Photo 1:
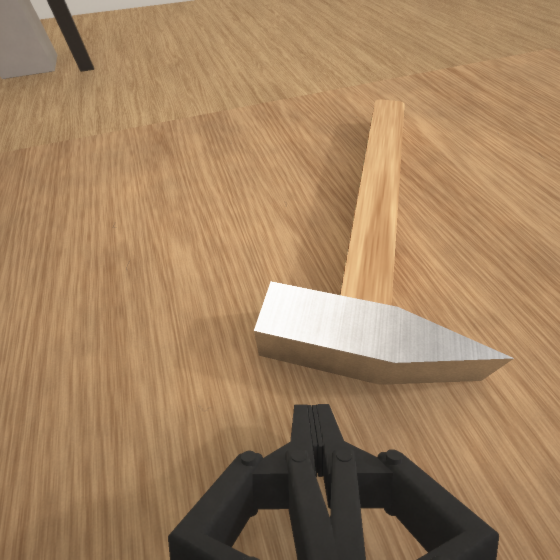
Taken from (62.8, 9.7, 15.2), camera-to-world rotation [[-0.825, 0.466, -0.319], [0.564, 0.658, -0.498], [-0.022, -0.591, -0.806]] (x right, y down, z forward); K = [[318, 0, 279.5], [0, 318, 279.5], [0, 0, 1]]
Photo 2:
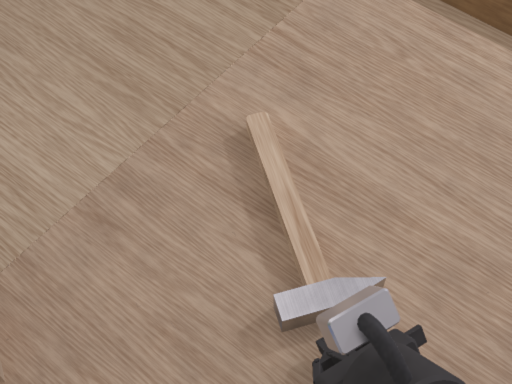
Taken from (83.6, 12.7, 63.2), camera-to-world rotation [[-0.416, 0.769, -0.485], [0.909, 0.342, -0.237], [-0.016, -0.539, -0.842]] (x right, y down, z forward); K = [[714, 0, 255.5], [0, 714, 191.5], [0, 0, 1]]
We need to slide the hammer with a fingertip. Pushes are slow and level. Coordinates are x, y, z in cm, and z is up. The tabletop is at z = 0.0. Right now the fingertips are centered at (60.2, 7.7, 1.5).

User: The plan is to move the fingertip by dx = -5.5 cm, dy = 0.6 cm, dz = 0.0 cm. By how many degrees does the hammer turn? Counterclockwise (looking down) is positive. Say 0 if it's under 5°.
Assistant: 14

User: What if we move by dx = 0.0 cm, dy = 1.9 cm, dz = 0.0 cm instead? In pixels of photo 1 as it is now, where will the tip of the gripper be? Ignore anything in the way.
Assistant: (342, 461)

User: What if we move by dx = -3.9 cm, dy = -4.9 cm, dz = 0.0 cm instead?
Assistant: (313, 291)
